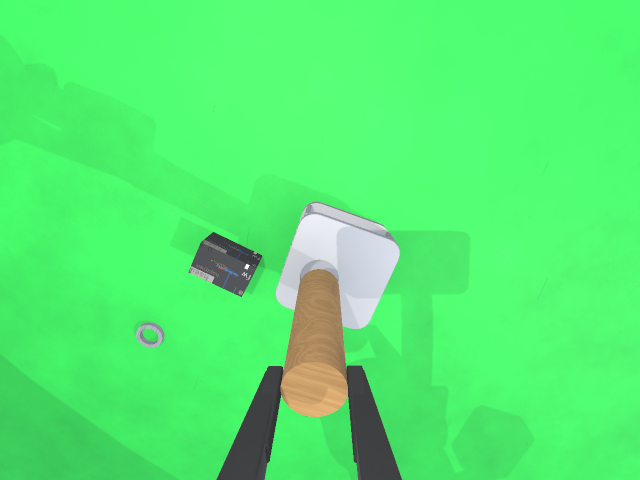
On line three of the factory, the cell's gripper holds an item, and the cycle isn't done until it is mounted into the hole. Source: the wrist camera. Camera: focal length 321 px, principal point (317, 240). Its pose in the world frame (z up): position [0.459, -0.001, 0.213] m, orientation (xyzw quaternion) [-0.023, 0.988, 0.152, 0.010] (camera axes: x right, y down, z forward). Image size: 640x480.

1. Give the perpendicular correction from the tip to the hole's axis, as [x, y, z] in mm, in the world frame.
[0.2, -3.2, 0.0]
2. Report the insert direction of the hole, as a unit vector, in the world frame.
[0.00, 0.00, -1.00]
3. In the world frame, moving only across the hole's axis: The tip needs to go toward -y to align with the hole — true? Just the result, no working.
yes
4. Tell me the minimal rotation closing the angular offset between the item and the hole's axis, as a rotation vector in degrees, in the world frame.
[0, 0, 0]
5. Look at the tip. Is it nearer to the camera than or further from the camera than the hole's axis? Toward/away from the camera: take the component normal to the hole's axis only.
further
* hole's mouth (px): (319, 277)
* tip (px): (319, 287)
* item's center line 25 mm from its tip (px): (318, 305)
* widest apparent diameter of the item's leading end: 40 px
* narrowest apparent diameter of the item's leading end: 36 px
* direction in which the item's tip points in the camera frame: [0.03, -0.30, 0.95]
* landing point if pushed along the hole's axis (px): (319, 281)
